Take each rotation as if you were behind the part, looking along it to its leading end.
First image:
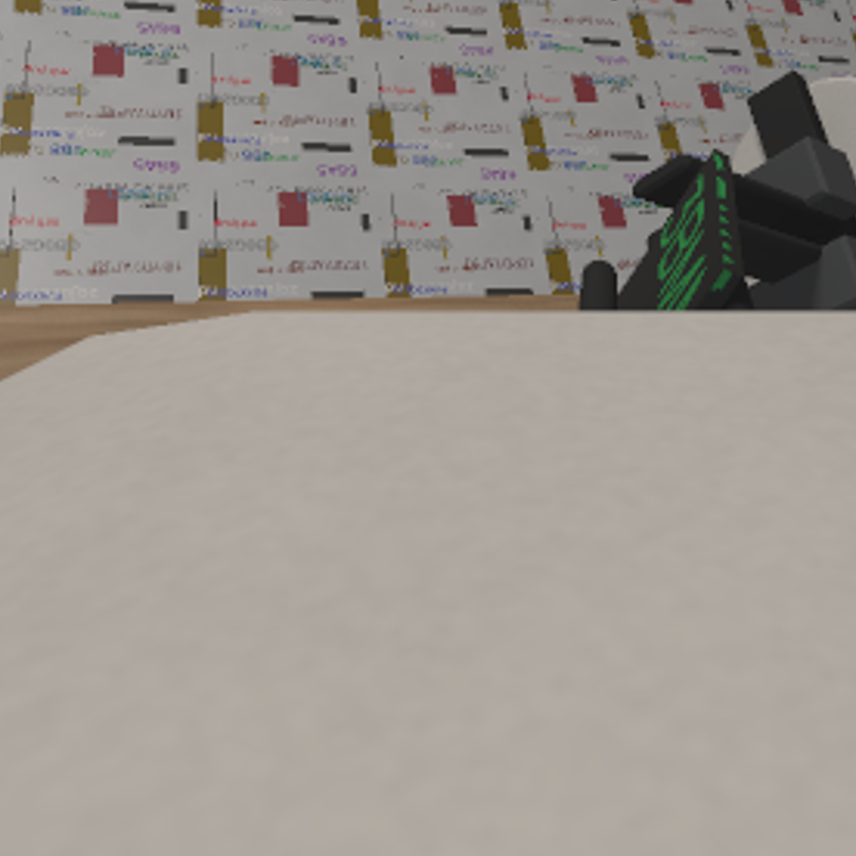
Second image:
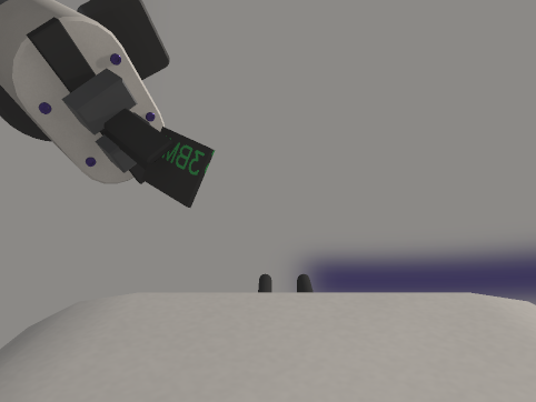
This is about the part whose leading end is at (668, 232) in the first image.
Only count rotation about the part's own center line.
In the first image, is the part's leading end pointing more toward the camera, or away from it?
Away
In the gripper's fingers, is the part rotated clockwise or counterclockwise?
Clockwise
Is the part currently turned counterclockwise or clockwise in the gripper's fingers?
Clockwise
